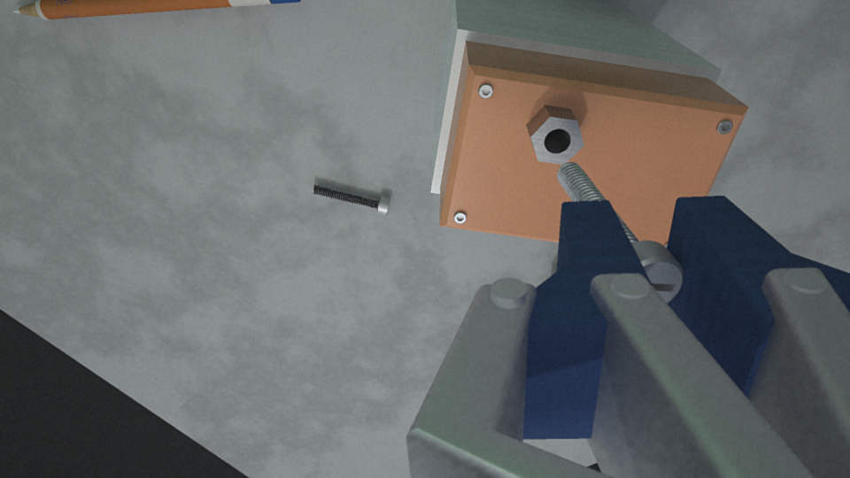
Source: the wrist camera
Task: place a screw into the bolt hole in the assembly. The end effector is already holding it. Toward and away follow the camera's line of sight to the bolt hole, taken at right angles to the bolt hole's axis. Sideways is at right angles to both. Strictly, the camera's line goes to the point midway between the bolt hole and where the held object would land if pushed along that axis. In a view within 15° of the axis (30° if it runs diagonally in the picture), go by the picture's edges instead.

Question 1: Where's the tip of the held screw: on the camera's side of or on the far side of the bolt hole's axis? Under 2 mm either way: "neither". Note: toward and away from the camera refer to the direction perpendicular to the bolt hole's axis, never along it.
neither
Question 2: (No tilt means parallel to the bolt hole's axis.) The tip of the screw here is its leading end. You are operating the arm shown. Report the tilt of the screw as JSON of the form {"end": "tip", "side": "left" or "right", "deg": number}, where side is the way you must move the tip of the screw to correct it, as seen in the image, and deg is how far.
{"end": "tip", "side": "right", "deg": 7}
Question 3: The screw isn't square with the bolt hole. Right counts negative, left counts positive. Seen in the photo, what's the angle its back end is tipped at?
-7°
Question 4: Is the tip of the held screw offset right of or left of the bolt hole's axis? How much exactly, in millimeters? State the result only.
left, 1 mm
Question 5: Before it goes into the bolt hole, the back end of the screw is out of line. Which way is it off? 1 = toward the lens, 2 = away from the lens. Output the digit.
2
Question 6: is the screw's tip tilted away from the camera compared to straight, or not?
no
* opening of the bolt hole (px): [557, 141]
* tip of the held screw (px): [568, 172]
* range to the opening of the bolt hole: 15.1 cm
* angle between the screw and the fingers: 8°
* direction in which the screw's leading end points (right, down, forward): [-0.10, -0.53, 0.84]
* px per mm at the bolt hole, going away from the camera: 3.5
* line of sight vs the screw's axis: 32°
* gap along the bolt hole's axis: 18 mm
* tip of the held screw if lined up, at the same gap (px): [570, 170]
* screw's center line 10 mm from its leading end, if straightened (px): [577, 192]
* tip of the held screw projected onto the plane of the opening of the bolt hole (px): [555, 143]
